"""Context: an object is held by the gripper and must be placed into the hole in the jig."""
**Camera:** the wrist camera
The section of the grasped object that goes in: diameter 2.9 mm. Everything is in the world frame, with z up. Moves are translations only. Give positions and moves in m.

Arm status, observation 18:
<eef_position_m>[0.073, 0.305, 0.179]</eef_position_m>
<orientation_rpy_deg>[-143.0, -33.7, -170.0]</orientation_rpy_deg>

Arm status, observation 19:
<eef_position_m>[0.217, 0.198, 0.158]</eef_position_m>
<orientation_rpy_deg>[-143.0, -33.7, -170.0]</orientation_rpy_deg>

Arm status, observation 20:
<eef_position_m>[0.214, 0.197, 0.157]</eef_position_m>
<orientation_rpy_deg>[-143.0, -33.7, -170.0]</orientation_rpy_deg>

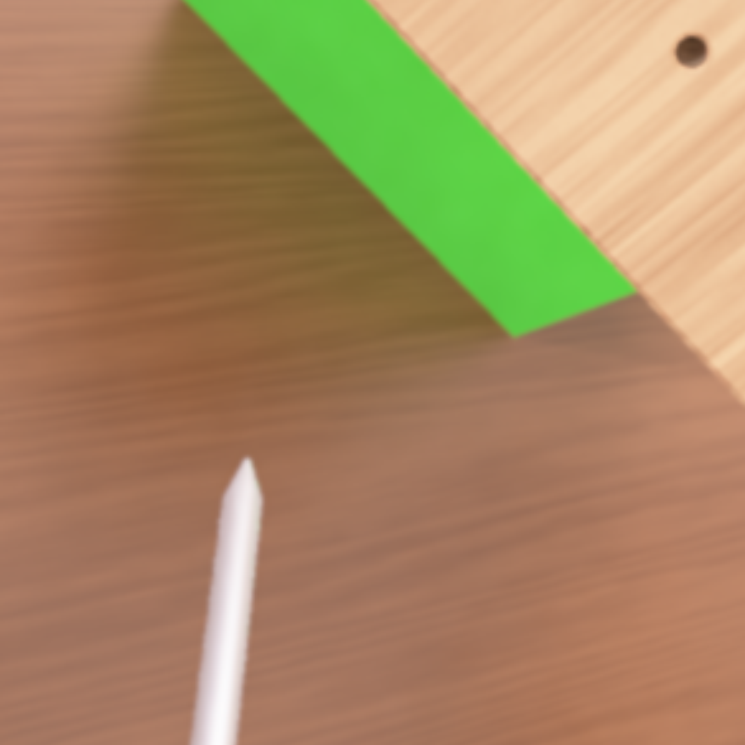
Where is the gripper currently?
[0.214, 0.197, 0.157]
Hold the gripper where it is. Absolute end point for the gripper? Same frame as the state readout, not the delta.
[0.214, 0.197, 0.157]
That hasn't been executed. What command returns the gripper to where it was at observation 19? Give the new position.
[0.217, 0.198, 0.158]
